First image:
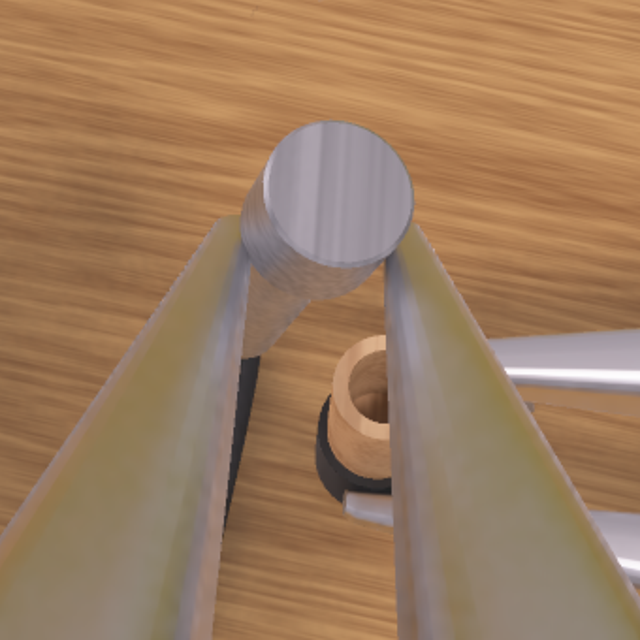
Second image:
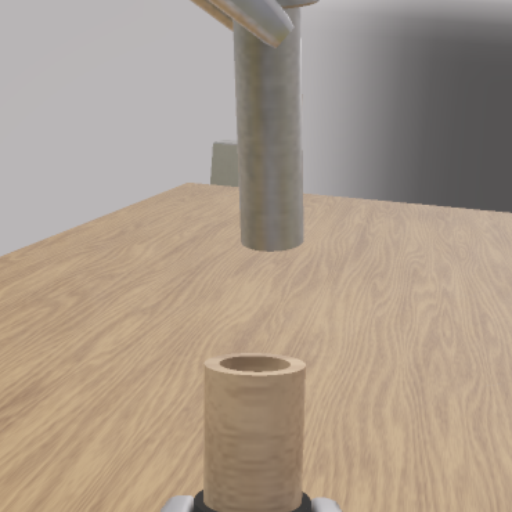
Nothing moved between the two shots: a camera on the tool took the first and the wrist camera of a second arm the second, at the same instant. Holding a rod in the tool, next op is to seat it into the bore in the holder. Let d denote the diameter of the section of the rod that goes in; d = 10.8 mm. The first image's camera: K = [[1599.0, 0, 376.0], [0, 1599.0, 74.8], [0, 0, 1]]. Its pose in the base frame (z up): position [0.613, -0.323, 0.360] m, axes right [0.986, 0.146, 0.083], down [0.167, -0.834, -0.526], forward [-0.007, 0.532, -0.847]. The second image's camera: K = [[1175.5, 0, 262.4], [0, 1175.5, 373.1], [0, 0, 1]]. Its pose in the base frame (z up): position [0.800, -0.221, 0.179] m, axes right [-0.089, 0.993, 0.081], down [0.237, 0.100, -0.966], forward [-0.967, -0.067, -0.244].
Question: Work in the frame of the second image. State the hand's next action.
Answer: Tilt the rod's back end 2.6° to the right and 12.7° away from the viewer, pivoting on its tip. Shift the rod 2 mm to the left and 21 mm toward the viewer. Then push it straight in.
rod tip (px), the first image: (243, 320)
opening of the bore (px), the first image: (386, 386)
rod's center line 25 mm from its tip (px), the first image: (283, 266)
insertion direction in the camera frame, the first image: [-0.06, 0.47, 0.88]
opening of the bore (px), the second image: (255, 363)
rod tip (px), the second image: (272, 240)
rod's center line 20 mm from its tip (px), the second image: (269, 125)
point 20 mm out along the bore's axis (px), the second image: (257, 236)
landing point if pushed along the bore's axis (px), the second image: (270, 337)
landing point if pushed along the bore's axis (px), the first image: (244, 358)
